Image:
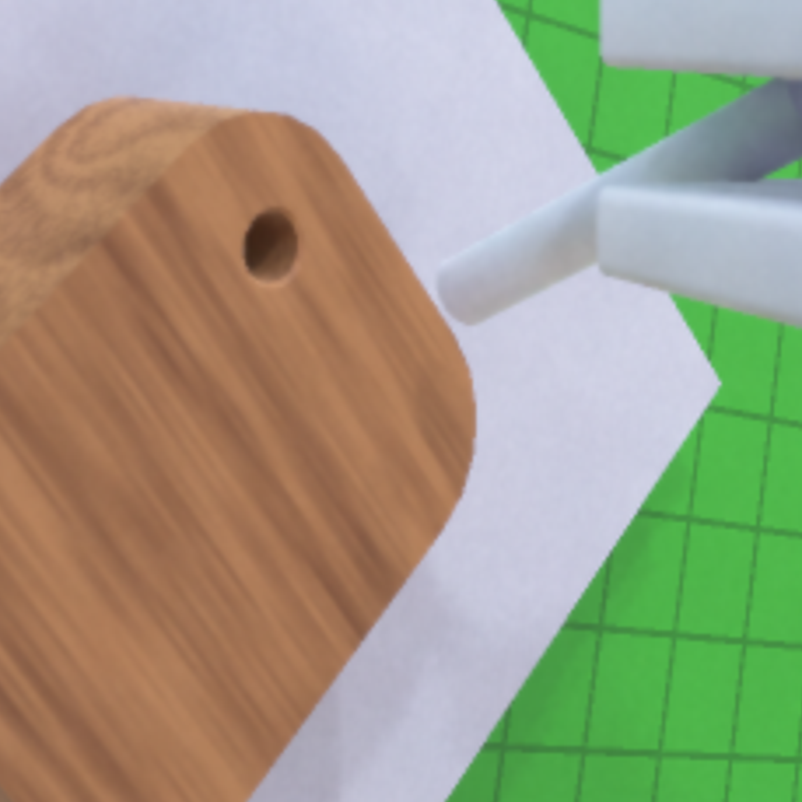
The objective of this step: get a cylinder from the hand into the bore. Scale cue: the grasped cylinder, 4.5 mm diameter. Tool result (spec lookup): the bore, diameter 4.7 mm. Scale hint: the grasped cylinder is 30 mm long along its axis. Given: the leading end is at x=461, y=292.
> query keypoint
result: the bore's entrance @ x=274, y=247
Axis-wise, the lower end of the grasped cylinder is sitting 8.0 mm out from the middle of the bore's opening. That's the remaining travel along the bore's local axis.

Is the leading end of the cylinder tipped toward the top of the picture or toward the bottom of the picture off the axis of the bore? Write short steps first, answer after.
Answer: Leading end at x=461, y=292
20 mm back along its center line: x=682, y=174
If it were straight, that would be at x=710, y=344
The difference has a component of 162.9 px toward the top of the picture
At about 17.41 px/mm, that's 162.9 / 17.41 = 9.4 mm
Its rear end leans asin(9.4 / 20) = 28° that way, so its leading end points toward the bottom of the picture
Answer: Down
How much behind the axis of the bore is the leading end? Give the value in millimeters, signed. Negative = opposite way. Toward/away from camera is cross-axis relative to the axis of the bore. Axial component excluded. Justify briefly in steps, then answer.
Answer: Leading end at x=461, y=292, bore at x=274, y=247
Gap along the axis ≈ 8.0 mm
Pushed straight in, it lands at x=380, y=275
Its miss has a component of 109.1 px away from the viewer
Scale that way ≈ 11.06 px/mm
Offset = 109.1 / 11.06 = 9.9 mm
Answer: 9.9
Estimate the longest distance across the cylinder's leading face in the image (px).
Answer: 71
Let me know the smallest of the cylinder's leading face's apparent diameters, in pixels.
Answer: 45
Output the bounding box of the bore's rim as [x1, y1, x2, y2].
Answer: [246, 212, 301, 283]
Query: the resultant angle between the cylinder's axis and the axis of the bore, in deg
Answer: 28
